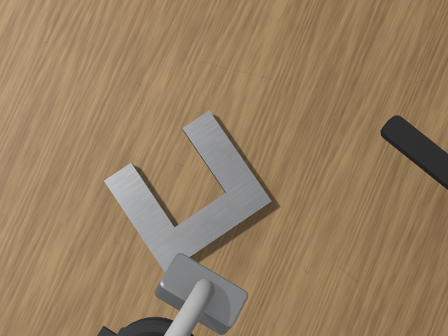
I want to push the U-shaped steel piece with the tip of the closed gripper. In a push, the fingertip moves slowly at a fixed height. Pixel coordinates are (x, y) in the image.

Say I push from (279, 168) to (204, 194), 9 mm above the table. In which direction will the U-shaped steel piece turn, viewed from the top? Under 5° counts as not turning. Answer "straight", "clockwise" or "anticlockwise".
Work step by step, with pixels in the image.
In the image, it goes mostly left.
The center of mass is at (192, 198).
The push's line passes through the center of mass.
Pushing left, through the center of mass, slides it with almost no turn.
Answer: straight
